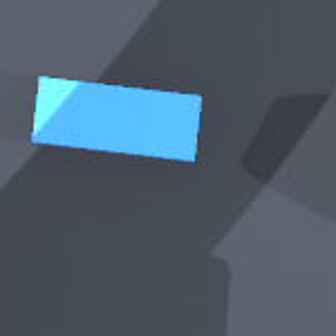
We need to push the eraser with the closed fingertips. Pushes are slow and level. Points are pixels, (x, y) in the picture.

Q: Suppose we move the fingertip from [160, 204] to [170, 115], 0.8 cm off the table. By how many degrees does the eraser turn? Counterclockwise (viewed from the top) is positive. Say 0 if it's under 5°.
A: 31
